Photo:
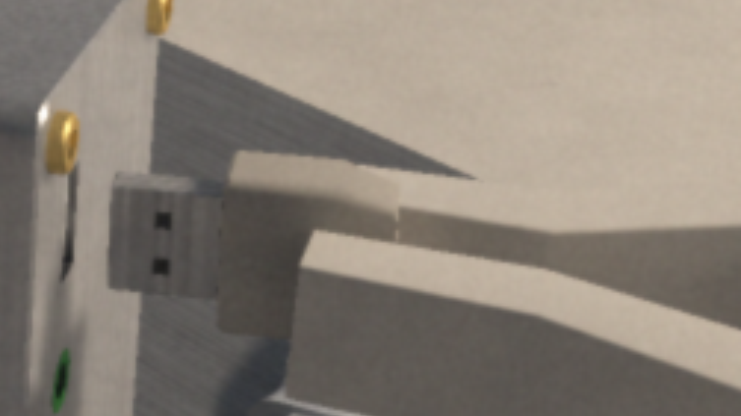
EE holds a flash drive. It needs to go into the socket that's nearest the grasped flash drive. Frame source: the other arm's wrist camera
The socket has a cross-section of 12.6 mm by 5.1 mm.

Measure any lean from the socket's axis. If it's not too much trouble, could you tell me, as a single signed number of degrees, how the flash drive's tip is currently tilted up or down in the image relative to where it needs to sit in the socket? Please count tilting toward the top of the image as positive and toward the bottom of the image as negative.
-4°

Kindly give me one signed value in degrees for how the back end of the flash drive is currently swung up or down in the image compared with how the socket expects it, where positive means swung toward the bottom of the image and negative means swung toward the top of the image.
-4°

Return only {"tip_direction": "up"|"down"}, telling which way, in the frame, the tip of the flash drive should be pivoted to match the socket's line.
{"tip_direction": "up"}

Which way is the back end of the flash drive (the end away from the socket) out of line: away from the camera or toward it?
Away from the camera

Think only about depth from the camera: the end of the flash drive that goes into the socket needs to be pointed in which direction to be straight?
Away from the camera
